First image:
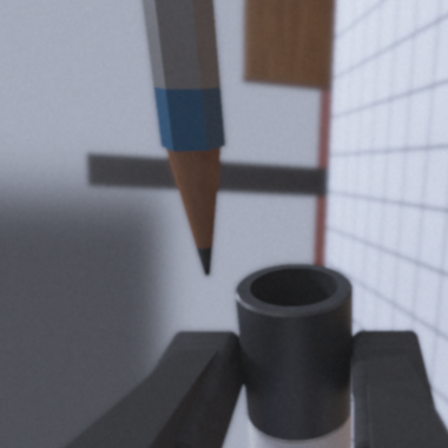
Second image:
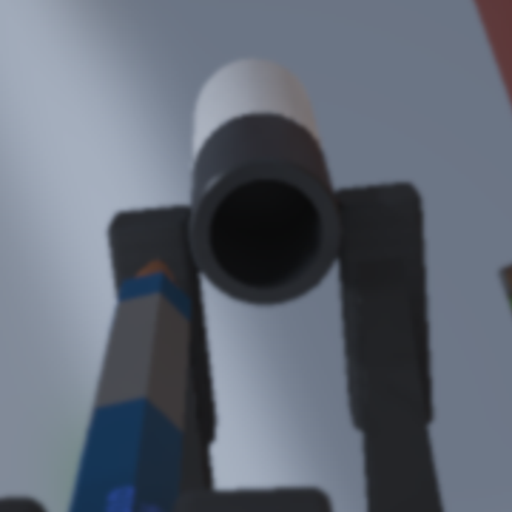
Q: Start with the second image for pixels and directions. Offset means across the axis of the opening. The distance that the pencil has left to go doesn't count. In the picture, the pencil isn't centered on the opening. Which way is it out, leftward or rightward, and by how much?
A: Leftward, 12.6 mm

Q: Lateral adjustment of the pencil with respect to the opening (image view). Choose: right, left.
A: Right

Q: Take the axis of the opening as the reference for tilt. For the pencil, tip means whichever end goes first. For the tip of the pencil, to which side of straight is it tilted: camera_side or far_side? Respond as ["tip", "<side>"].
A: ["tip", "far_side"]

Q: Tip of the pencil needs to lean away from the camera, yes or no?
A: No

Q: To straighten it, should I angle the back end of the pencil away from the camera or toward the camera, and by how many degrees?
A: Away from the camera, 3 degrees

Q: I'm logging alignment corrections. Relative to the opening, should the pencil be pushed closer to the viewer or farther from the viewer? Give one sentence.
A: It should be pushed closer to the viewer.

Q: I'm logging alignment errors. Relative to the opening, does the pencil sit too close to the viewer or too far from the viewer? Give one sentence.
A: It sits too far from the viewer.
